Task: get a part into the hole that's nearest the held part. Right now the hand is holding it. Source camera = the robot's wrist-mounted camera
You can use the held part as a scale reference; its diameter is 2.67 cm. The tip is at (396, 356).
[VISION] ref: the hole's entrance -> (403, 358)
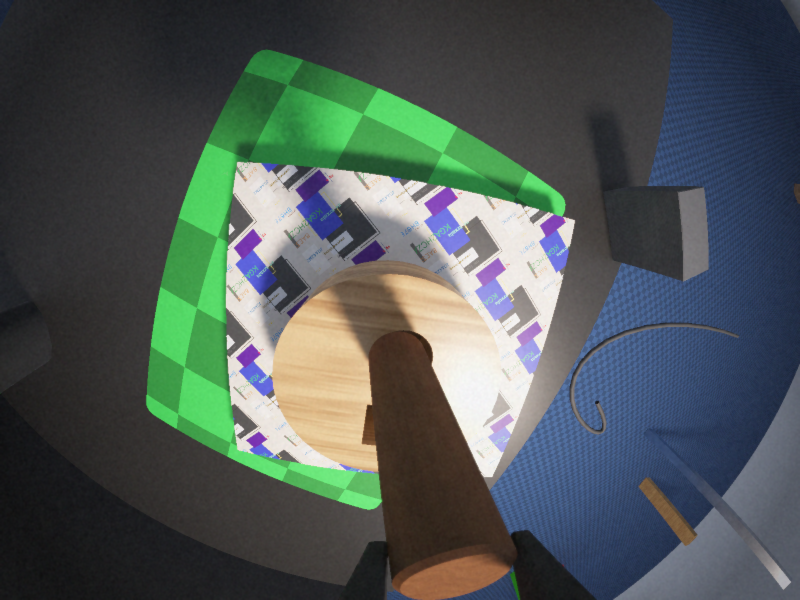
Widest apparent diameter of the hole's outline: 60 px
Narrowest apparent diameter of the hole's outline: 53 px
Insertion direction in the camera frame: [-0.06, -0.27, 0.96]
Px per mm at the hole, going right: 2.1
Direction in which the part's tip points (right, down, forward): [-0.13, -0.29, 0.95]
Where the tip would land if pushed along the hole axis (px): (396, 355)
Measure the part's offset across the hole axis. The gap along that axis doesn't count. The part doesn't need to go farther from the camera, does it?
Yes, it does.
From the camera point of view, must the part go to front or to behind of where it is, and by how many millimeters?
To behind, 1.8 mm
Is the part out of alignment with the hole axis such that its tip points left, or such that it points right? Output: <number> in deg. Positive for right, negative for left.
-4
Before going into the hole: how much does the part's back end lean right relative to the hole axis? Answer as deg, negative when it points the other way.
4
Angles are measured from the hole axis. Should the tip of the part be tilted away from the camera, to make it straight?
Yes
